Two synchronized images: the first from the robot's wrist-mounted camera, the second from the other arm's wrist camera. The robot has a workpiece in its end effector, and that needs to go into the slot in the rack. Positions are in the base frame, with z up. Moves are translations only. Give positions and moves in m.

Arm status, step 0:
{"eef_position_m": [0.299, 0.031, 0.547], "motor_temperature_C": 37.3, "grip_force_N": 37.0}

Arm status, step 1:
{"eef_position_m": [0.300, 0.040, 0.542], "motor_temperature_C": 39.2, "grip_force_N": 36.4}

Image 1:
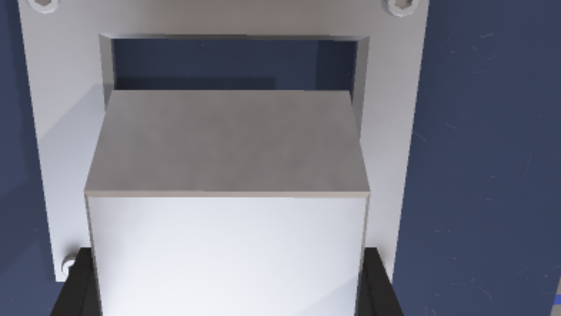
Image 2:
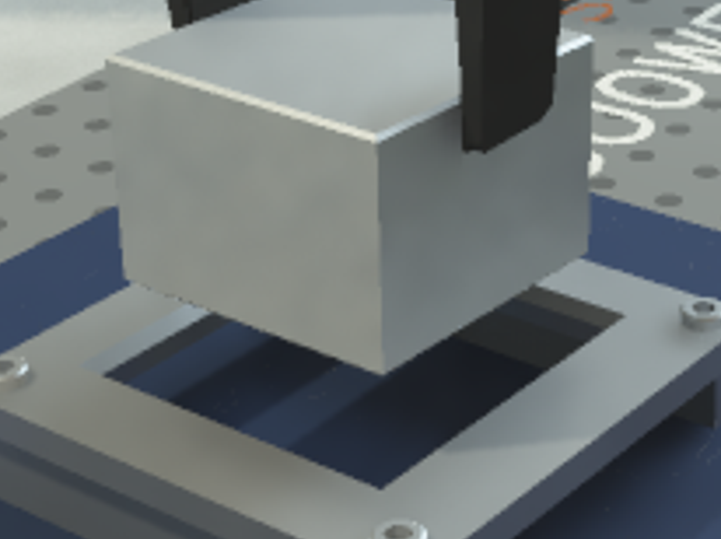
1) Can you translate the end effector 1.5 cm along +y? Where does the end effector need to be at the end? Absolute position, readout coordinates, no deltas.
[0.300, 0.055, 0.542]
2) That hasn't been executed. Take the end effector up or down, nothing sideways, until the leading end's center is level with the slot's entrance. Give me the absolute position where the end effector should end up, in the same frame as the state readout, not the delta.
[0.300, 0.040, 0.531]
